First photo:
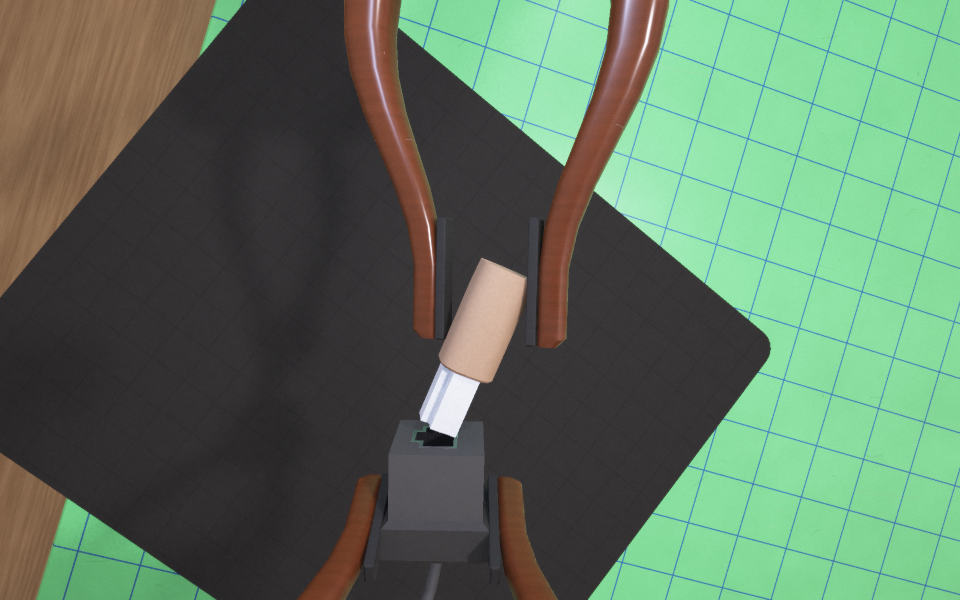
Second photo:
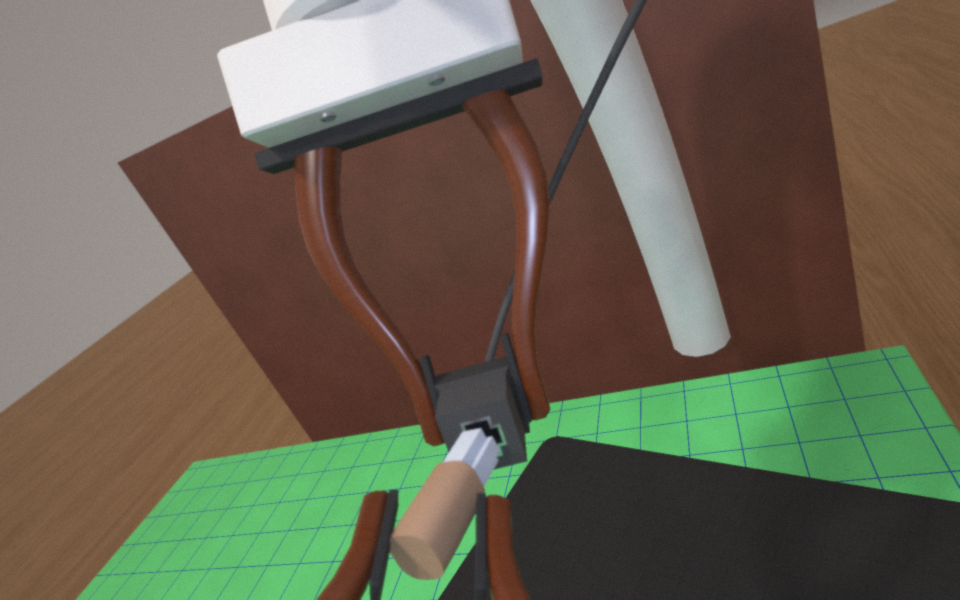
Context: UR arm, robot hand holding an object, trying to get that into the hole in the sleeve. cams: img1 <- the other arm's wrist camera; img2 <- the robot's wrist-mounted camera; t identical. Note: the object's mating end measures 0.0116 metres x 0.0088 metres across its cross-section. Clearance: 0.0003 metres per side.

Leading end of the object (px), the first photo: (440, 424)
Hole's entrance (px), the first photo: (439, 436)
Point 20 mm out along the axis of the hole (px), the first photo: (440, 358)
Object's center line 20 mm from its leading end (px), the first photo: (472, 351)
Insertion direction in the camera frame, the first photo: [-0.02, 0.99, 0.15]
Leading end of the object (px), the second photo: (480, 445)
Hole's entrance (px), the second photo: (481, 439)
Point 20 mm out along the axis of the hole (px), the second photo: (480, 481)
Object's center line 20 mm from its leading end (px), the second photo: (452, 493)
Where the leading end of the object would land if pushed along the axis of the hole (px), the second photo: (481, 439)
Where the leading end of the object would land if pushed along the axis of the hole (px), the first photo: (440, 437)
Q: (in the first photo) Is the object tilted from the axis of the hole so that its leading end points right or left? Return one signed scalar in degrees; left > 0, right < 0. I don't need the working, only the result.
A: 22
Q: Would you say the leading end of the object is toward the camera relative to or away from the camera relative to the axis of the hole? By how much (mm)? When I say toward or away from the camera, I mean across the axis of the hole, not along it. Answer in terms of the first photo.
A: 0.2 mm toward
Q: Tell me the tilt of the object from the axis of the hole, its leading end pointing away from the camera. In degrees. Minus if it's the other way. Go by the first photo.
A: 0
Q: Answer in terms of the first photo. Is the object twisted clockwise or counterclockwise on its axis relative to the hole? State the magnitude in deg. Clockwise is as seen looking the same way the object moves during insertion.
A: 9° counterclockwise
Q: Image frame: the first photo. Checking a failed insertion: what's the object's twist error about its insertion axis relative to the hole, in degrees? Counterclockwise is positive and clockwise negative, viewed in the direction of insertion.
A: 9°
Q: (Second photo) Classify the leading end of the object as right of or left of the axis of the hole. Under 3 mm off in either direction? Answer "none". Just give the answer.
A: none
